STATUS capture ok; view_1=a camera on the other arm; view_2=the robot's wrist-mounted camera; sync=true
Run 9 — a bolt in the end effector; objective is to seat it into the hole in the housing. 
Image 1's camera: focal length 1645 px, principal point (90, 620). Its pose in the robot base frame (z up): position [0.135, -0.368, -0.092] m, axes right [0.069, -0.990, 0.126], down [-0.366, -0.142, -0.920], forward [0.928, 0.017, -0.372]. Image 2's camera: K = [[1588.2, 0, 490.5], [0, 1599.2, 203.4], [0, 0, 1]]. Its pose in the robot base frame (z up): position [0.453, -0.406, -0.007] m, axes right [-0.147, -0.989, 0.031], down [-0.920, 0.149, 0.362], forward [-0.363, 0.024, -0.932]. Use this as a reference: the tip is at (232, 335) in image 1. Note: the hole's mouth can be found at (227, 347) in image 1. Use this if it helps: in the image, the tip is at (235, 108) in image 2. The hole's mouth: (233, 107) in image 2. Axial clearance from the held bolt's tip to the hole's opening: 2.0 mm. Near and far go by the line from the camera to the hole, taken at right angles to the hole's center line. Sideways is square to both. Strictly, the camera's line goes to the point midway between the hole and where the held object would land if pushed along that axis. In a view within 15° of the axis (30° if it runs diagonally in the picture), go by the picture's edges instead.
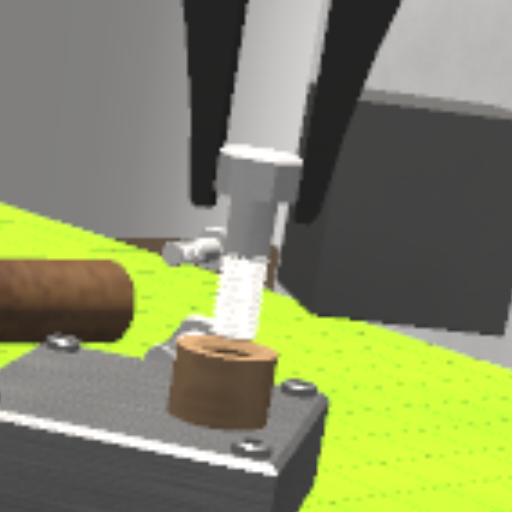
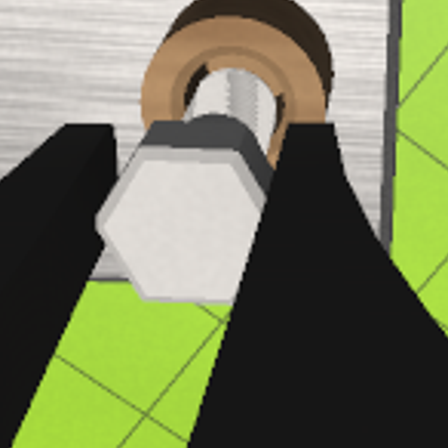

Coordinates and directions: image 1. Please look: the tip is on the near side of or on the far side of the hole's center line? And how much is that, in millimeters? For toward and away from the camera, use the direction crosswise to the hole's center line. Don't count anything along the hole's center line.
0.5 mm to the far side

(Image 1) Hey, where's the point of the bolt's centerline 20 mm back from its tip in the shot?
(252, 215)

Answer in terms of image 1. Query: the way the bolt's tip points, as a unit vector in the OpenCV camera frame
[-0.13, 0.92, 0.37]

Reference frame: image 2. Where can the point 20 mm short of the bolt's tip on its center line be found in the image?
(206, 183)

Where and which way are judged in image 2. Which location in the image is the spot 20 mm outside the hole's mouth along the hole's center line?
(203, 182)

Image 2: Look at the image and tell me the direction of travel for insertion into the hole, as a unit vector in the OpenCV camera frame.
[-0.03, -0.36, 0.93]

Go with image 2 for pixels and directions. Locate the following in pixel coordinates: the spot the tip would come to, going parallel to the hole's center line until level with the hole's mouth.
(237, 101)

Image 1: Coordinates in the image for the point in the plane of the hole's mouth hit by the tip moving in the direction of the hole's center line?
(230, 347)
